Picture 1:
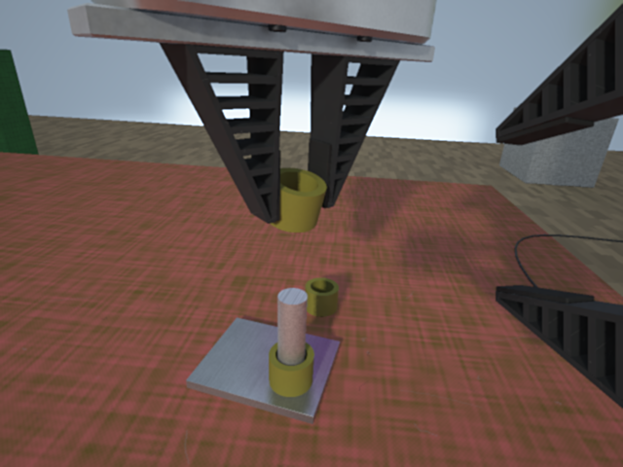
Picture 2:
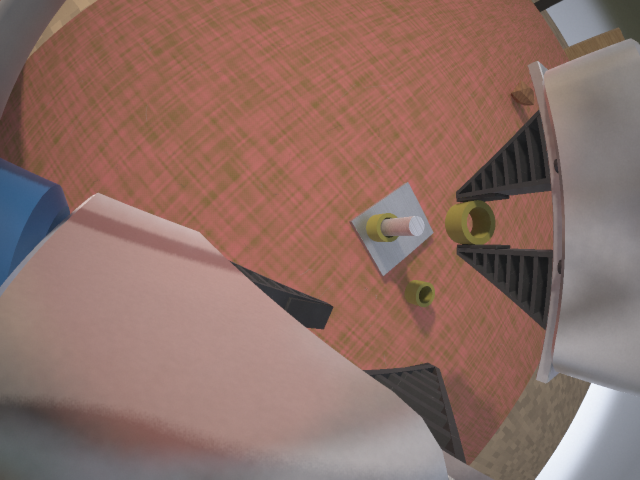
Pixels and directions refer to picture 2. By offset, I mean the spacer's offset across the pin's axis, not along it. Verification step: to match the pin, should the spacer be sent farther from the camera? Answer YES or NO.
NO

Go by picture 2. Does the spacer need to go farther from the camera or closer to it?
Closer to the camera, by 2.1 mm.

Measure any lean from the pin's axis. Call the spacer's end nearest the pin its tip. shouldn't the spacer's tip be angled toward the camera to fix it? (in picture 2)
yes

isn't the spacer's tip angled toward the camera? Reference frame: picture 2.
no
